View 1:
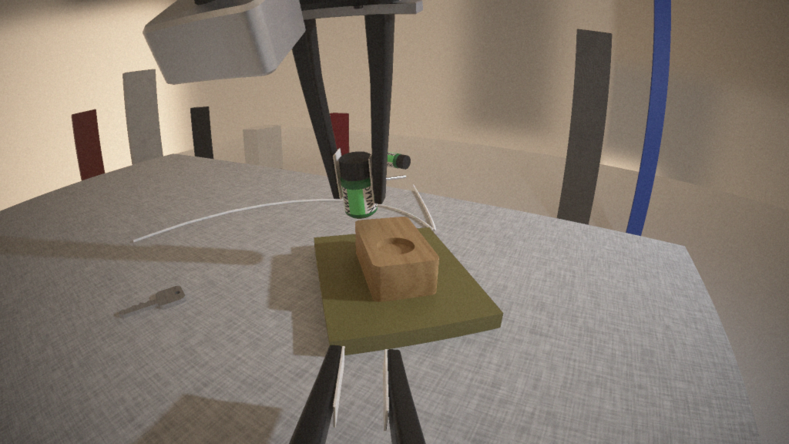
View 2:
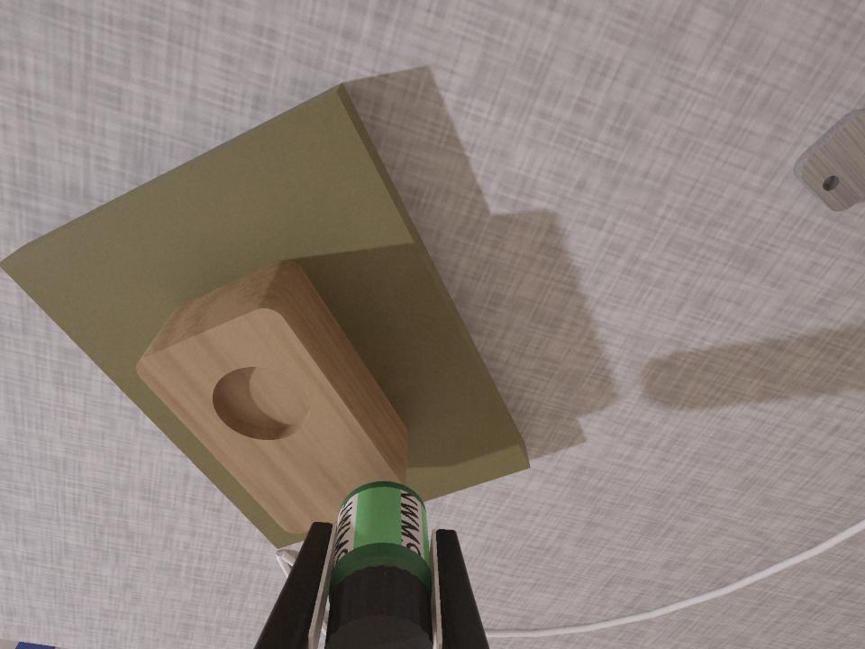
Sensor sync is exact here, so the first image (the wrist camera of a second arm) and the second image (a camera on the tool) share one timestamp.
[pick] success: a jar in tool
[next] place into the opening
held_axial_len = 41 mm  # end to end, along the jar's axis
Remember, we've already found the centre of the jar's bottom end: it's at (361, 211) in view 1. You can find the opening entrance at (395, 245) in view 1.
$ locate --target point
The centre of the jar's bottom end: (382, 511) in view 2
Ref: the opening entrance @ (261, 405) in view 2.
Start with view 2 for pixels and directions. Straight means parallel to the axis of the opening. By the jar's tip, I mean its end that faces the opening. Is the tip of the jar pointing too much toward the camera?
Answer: No
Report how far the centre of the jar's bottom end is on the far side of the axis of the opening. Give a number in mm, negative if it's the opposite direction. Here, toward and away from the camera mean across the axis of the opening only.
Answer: 21.2
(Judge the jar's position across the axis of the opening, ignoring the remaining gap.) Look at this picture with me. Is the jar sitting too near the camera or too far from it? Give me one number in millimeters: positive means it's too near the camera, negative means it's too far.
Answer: -21.2 mm
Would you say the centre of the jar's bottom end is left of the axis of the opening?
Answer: no
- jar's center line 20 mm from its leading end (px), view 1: (358, 186)
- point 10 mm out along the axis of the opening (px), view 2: (251, 433)
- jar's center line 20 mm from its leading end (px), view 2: (381, 571)
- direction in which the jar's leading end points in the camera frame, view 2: [-0.06, -0.38, 0.92]
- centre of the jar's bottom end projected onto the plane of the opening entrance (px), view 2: (384, 483)
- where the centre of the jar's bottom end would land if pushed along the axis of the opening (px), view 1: (361, 224)
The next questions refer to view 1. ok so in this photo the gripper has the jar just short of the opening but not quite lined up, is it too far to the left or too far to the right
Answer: too far to the left
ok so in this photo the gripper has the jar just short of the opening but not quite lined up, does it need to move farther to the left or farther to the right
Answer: farther to the right
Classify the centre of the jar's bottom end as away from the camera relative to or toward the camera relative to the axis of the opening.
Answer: away
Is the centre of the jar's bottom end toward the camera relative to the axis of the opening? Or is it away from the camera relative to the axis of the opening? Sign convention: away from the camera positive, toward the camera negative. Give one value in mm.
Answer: 34.4
